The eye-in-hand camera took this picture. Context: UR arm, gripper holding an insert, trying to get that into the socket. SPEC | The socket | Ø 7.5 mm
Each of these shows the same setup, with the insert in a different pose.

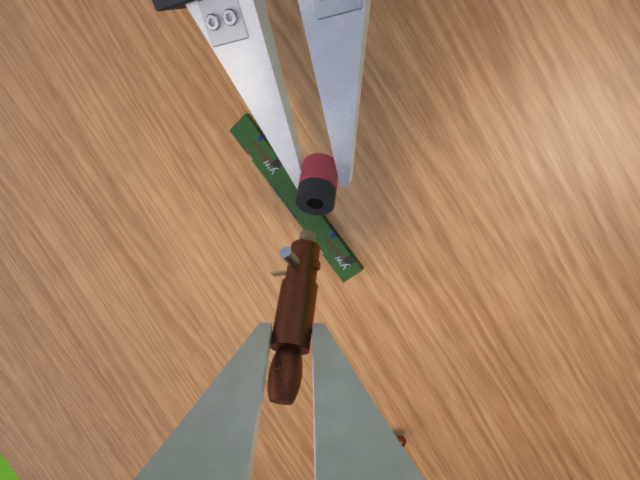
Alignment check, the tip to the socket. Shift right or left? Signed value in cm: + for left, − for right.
-0.10
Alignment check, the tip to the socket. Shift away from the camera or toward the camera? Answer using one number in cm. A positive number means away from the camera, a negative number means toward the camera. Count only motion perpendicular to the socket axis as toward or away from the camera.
-0.09

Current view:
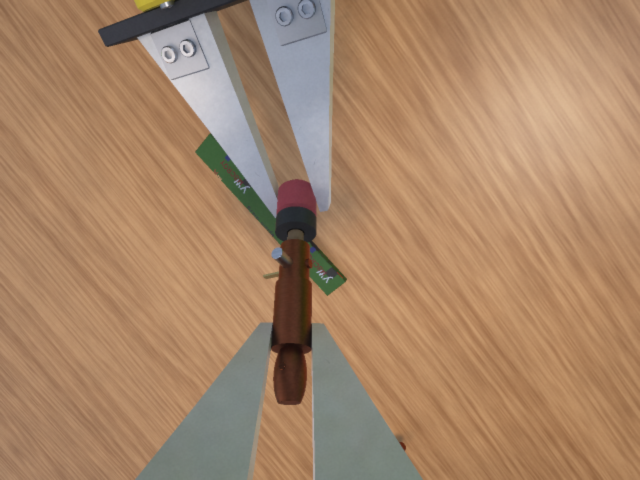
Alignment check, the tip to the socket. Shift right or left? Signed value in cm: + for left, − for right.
0.00
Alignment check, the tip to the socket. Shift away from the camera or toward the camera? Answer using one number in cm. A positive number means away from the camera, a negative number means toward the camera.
0.00

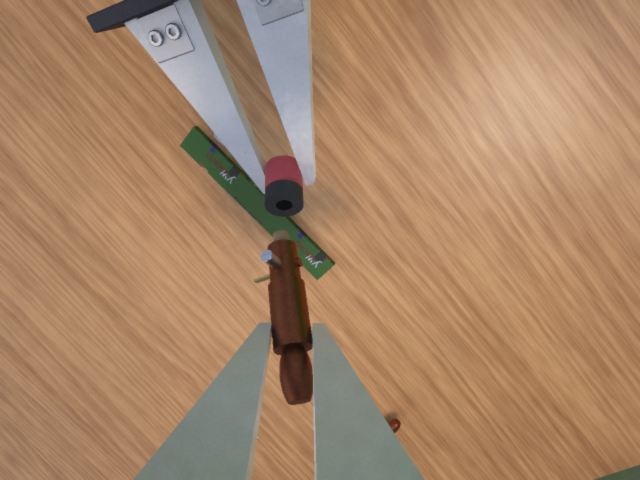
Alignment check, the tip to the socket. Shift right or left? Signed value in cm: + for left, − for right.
-0.17
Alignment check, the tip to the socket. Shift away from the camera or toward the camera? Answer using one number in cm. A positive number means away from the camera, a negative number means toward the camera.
0.15

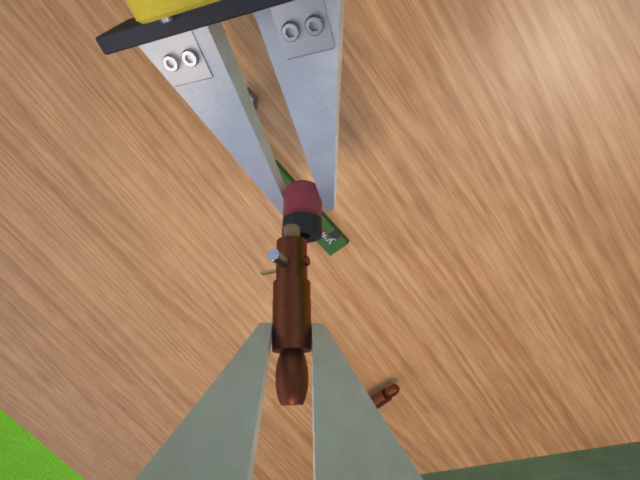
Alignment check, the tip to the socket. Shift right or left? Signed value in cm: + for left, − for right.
-0.44
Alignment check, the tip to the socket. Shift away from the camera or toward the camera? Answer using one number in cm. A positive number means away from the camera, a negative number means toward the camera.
1.18

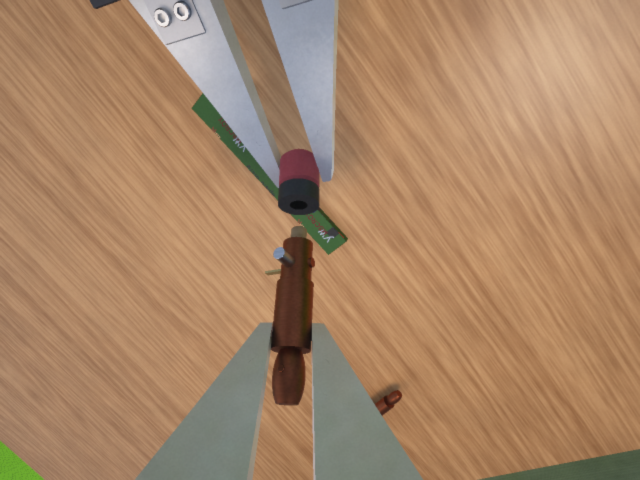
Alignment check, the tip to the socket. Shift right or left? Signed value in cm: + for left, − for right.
0.04
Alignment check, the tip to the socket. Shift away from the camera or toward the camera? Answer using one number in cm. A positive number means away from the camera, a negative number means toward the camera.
-0.23

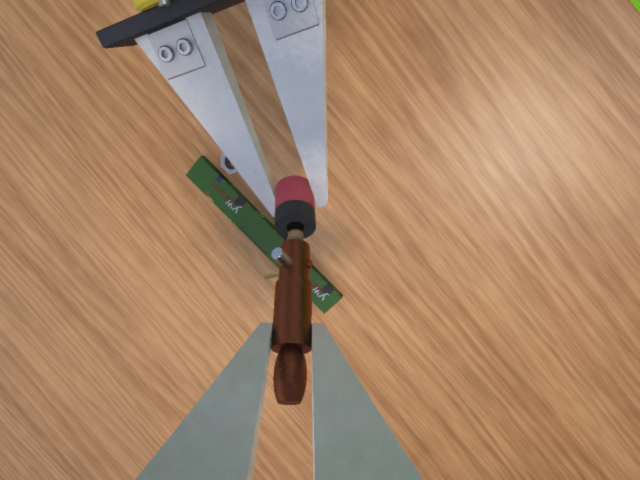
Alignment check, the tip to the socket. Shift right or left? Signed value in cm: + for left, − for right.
0.01
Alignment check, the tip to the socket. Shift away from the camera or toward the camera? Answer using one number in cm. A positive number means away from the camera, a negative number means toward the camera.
-0.23

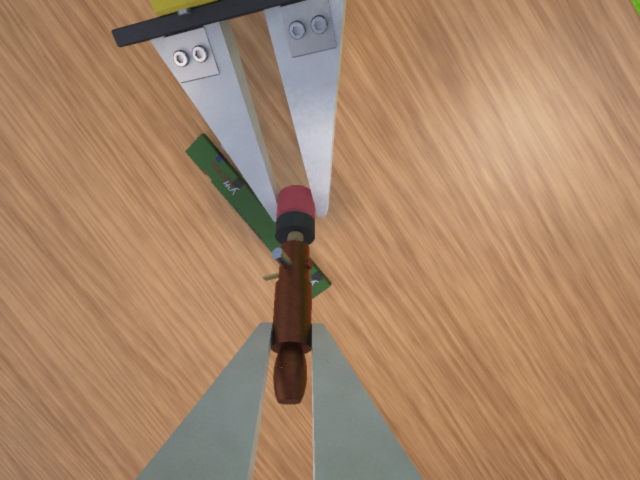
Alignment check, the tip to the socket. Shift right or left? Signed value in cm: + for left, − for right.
0.02
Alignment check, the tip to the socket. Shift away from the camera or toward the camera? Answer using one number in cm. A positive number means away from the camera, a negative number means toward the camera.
0.39

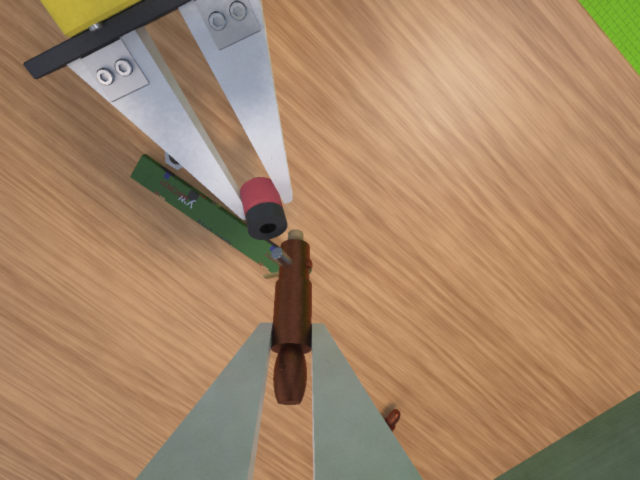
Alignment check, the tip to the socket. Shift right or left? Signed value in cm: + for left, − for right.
1.09
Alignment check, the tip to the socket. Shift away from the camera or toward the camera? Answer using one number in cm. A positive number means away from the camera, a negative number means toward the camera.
0.24
